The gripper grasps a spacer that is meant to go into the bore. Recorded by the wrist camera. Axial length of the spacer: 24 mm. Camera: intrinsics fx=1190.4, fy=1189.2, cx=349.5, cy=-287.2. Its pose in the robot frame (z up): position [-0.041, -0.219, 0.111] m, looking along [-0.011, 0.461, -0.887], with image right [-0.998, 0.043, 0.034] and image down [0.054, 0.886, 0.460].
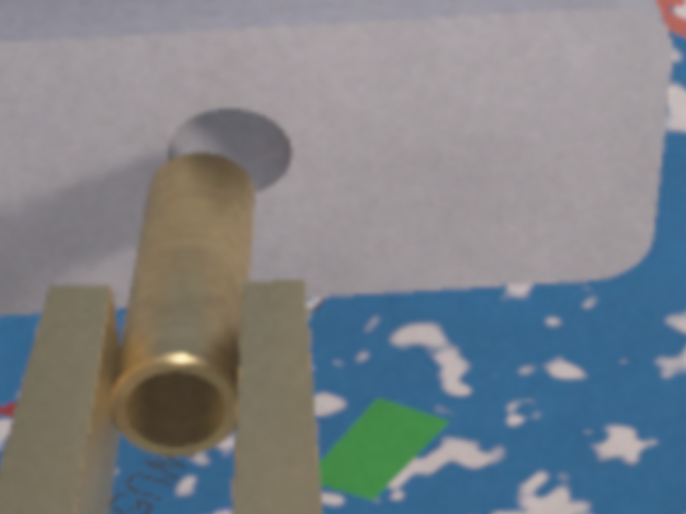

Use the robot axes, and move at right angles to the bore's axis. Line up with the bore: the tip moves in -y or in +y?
-y
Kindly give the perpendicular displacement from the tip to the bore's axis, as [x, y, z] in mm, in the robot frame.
[-2.9, -3.0, 0.0]
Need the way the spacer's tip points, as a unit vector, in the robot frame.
[0.01, 0.15, -0.99]
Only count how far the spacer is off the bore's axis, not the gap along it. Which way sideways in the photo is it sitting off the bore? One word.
left
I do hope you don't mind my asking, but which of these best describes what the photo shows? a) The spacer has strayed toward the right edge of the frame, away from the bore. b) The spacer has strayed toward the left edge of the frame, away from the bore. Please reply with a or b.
b
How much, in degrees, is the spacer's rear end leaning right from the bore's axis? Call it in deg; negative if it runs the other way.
-1
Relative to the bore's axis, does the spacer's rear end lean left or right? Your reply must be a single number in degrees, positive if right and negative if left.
-1
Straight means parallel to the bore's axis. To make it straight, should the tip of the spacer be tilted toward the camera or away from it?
The tip should be tilted 9° toward the camera.
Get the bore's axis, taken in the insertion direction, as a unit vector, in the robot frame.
[0.00, 0.00, -1.00]
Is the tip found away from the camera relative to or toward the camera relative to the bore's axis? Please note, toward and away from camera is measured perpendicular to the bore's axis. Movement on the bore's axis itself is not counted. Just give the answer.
away
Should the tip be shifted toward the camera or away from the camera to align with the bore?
toward
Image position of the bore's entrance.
x=230, y=153
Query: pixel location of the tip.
x=201, y=196
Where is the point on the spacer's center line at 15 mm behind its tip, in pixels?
x=186, y=320
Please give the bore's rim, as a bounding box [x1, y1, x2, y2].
[167, 108, 291, 197]
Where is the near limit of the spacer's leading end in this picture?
x=205, y=152
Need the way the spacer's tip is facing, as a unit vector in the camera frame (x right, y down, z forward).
[-0.03, -0.32, 0.95]
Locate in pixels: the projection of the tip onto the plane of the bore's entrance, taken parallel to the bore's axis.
x=203, y=177
